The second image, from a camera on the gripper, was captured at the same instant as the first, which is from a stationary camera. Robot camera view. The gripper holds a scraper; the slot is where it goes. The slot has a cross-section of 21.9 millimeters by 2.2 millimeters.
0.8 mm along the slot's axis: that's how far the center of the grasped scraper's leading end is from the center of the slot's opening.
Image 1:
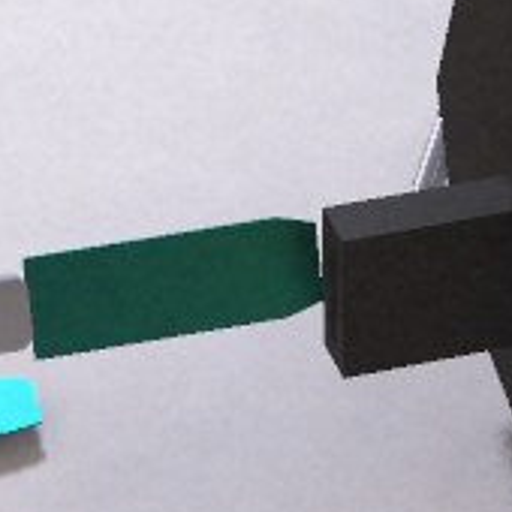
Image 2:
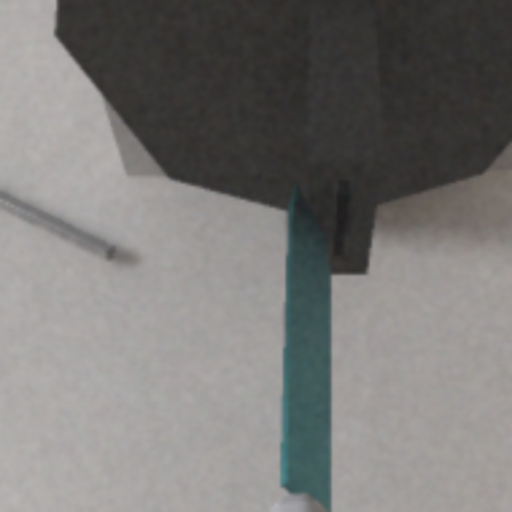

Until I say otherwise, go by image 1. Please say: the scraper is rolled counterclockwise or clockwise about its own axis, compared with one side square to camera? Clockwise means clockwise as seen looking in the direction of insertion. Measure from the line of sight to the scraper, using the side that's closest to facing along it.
clockwise

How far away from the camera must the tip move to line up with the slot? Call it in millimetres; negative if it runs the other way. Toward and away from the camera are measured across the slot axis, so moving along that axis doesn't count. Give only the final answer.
-2.6

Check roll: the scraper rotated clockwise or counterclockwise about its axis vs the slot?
counterclockwise

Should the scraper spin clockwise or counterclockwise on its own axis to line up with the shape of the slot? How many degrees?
clockwise, 21°

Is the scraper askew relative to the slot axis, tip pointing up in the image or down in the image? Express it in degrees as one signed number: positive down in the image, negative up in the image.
1

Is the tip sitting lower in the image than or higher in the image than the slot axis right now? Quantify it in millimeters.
higher, 6.9 mm

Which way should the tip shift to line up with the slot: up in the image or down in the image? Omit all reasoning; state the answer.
down

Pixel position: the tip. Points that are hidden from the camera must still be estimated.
(319, 261)

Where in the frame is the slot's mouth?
(332, 293)

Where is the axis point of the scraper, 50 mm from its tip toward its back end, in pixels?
(77, 301)

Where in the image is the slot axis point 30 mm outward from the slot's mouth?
(188, 320)

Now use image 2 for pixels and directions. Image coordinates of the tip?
(311, 212)

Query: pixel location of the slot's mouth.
(341, 223)

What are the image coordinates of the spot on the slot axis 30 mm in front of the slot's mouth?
(344, 354)

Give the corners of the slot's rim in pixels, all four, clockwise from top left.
(338, 183), (350, 183), (343, 258), (333, 258)

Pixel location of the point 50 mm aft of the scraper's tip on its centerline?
(308, 449)

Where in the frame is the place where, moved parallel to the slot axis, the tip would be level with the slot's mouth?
(311, 209)

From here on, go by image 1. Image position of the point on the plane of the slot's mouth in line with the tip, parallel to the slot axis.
(323, 260)
